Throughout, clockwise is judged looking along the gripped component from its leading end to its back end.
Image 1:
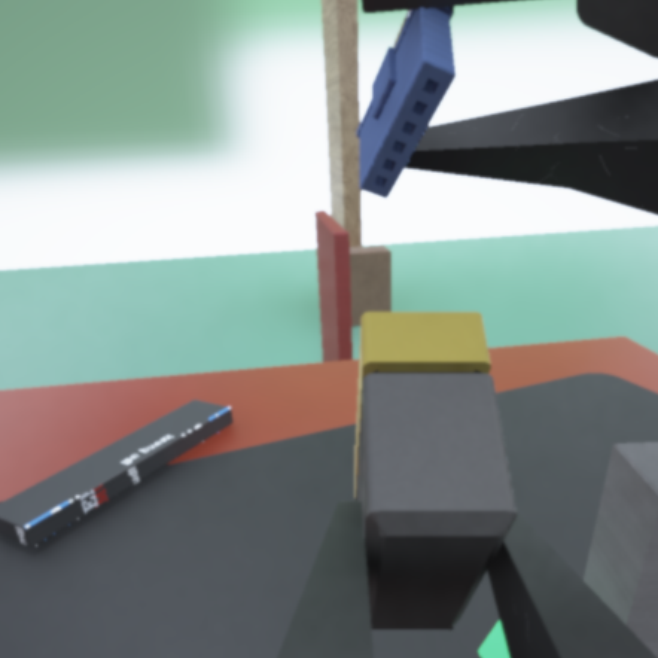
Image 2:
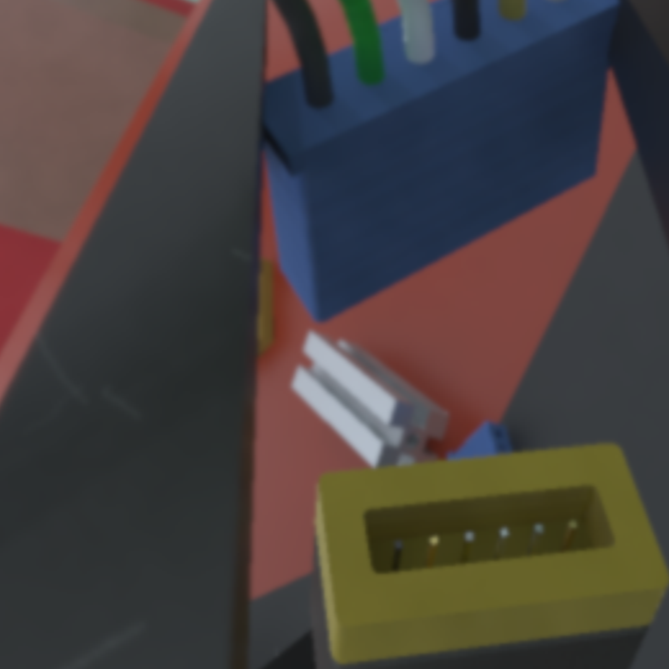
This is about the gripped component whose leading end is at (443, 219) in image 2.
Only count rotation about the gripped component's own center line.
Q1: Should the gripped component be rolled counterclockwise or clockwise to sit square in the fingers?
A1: Counterclockwise
